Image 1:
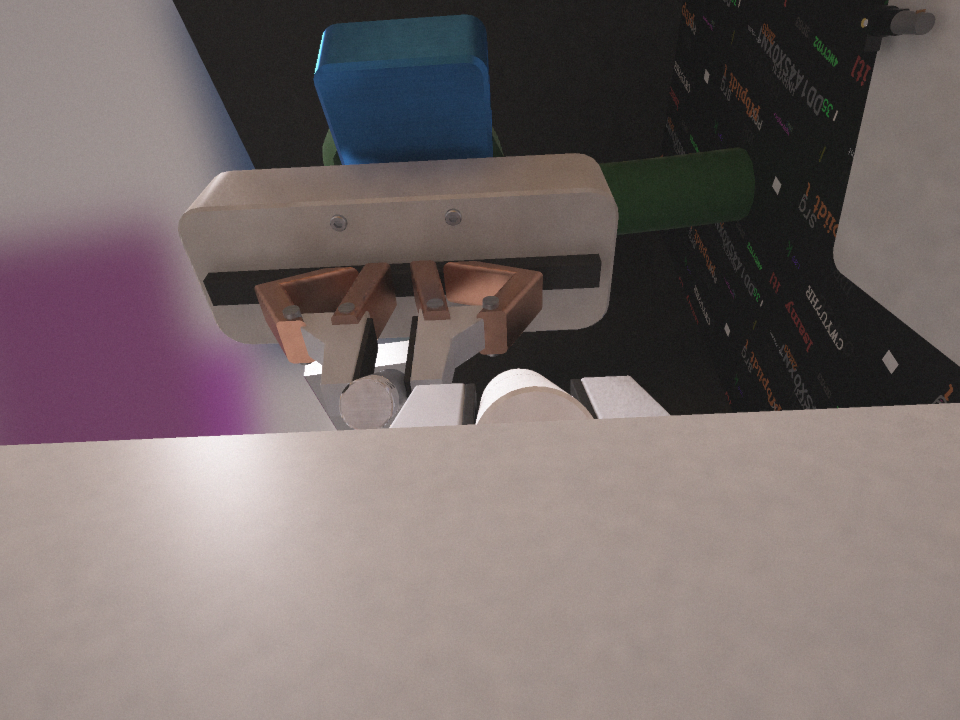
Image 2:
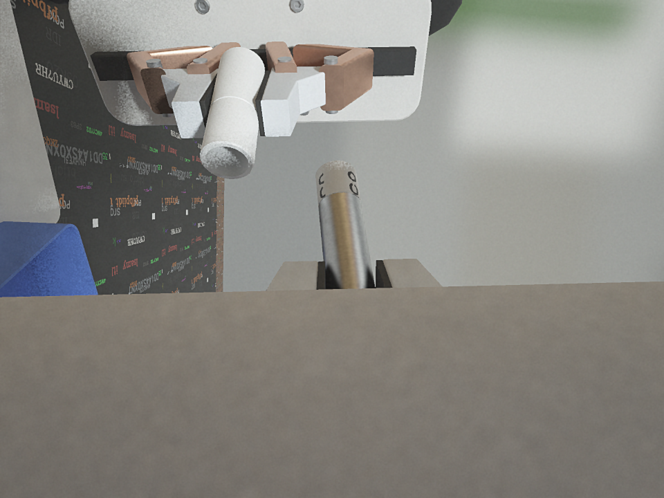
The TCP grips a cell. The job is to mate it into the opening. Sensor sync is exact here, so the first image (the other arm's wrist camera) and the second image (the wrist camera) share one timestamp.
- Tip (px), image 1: (366, 405)
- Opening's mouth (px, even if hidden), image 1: (519, 407)
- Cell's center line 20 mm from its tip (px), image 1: (379, 396)
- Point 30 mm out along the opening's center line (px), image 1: (513, 393)
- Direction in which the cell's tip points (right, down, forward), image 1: [0.06, 0.03, -1.00]
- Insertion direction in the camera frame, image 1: [-0.01, 0.03, -1.00]
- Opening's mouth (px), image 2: (227, 162)
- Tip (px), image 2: (335, 174)
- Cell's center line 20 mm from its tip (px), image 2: (344, 238)
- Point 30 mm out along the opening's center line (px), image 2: (211, 258)
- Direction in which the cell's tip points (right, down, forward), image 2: [-0.10, -0.84, 0.53]
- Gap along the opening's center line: 6 mm
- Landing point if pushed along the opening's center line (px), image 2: (335, 156)
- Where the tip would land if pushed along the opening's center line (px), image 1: (358, 409)
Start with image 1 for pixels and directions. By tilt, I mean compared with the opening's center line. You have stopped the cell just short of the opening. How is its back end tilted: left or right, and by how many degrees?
Left, 4°
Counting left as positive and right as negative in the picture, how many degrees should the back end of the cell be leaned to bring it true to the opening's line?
-4°
